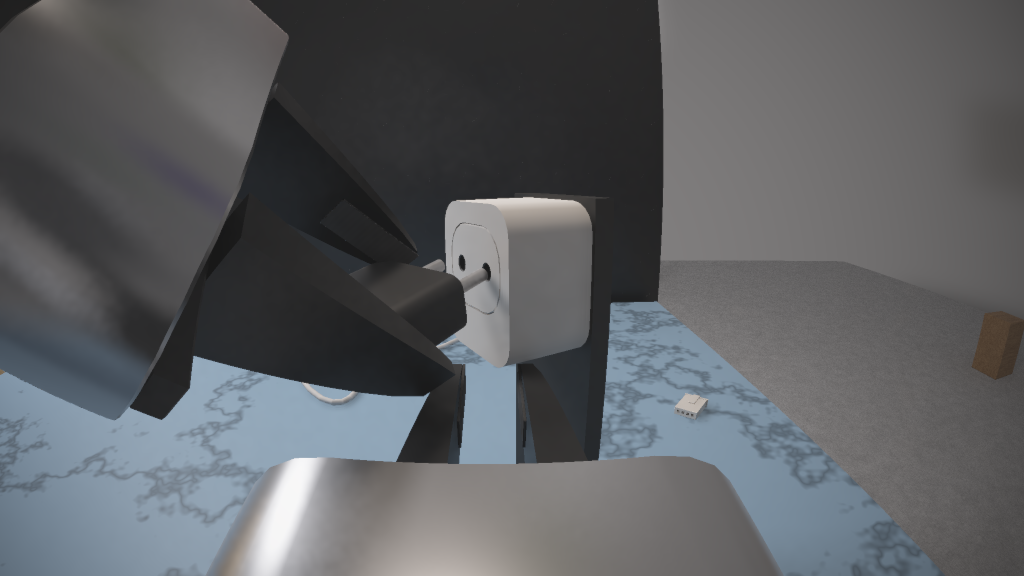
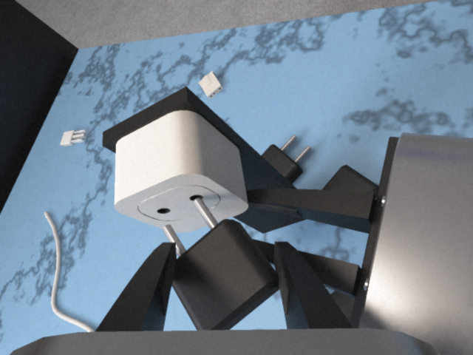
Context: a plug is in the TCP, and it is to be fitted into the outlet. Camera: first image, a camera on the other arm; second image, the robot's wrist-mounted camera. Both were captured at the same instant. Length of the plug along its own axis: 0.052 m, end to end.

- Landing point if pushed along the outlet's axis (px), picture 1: (474, 267)
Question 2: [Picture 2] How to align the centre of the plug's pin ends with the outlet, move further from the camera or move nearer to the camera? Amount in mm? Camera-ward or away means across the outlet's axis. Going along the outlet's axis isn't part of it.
0.4 mm further
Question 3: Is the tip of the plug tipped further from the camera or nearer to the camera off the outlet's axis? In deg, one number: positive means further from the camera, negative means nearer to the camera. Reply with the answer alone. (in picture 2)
5
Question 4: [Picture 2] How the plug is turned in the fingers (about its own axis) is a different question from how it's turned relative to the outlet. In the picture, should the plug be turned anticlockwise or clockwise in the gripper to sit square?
clockwise
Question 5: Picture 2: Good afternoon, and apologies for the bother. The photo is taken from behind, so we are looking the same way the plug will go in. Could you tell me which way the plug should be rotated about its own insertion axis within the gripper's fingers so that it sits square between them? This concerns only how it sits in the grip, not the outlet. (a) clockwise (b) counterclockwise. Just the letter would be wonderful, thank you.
a
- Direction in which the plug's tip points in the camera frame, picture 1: [0.58, -0.37, 0.73]
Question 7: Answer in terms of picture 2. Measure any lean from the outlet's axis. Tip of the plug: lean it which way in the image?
Right
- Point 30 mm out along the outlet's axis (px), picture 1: (389, 278)
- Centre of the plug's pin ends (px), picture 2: (181, 213)
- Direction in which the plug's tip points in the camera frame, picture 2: [-0.55, -0.71, 0.44]
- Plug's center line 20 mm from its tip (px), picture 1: (420, 291)
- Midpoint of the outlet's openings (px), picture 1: (473, 267)
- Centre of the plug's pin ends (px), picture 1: (461, 269)
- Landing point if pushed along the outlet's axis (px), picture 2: (180, 204)
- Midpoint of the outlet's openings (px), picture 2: (179, 204)
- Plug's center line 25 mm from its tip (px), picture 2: (209, 257)
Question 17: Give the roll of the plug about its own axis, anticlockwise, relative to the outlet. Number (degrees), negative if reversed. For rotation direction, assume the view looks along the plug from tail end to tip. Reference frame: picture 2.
-5
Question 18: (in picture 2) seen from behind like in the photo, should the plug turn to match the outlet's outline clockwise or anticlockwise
anticlockwise
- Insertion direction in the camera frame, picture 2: [-0.14, -0.87, 0.48]
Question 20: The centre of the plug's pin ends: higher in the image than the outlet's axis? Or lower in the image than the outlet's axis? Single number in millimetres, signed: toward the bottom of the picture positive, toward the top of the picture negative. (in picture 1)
0.1
